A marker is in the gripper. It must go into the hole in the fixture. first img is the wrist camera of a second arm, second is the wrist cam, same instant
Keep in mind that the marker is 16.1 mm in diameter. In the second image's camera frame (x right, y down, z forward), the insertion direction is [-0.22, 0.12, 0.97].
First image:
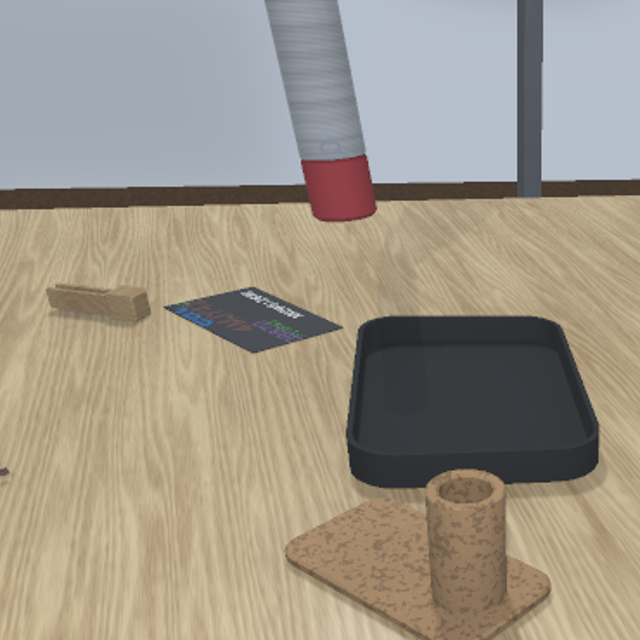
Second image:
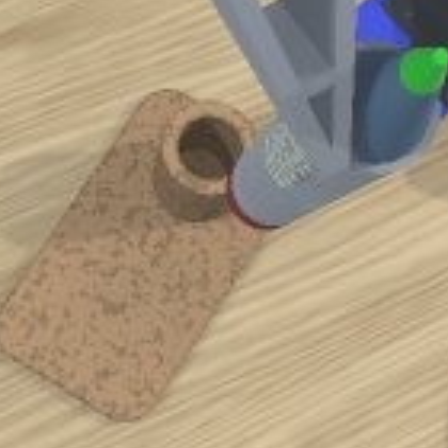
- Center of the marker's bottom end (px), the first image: (345, 215)
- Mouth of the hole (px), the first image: (465, 488)
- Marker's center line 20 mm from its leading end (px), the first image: (328, 132)
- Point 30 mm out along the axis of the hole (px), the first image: (462, 400)
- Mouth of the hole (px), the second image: (210, 147)
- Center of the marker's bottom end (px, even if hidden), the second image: (266, 190)
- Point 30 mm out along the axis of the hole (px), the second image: (223, 117)
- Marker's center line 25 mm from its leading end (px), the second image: (281, 178)
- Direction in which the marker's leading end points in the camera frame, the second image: [-0.20, 0.00, 0.98]
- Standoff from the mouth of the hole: 81.2 mm
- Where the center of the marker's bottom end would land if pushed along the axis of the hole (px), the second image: (221, 255)
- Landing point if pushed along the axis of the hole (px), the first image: (373, 485)
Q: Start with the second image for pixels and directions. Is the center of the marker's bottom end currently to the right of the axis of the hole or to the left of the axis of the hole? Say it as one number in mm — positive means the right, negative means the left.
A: 3.2
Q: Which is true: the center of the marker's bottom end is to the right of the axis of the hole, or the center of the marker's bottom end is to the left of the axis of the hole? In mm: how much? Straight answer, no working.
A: Right, 3.2 mm
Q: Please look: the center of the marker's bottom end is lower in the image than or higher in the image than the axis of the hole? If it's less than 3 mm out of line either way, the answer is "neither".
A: Lower
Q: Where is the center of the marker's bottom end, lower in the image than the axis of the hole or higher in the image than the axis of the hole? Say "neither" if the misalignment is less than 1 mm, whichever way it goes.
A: Lower
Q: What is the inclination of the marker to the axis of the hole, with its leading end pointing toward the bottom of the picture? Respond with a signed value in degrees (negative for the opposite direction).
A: -7
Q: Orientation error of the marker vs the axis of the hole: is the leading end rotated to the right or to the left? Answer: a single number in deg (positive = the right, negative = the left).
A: 1
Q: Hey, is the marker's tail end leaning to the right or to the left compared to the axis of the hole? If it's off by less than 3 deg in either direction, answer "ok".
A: ok
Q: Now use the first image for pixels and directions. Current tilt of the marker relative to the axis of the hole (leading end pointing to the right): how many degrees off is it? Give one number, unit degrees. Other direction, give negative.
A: 6
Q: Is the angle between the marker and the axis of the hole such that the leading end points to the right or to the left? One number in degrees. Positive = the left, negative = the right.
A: -6
